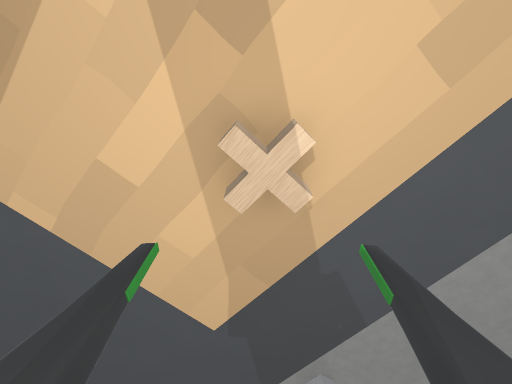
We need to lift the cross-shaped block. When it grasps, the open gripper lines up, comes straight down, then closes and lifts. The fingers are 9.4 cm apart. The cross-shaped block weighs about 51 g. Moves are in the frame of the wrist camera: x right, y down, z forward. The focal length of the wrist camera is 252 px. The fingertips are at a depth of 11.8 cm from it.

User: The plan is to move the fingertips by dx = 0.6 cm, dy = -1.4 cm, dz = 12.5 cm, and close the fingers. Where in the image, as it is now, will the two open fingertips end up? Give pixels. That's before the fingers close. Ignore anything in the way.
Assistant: [215, 204] and [312, 204]

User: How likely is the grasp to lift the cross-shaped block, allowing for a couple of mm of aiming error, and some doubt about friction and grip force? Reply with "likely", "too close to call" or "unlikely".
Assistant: unlikely

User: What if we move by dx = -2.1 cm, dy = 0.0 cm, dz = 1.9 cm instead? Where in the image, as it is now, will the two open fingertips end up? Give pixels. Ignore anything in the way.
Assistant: [133, 239] and [306, 240]

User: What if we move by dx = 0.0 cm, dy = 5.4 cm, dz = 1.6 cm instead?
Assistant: [170, 340] and [346, 343]

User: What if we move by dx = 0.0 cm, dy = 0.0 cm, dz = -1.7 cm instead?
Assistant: [142, 255] and [377, 257]

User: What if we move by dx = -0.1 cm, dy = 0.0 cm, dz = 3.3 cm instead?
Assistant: [177, 234] and [335, 236]
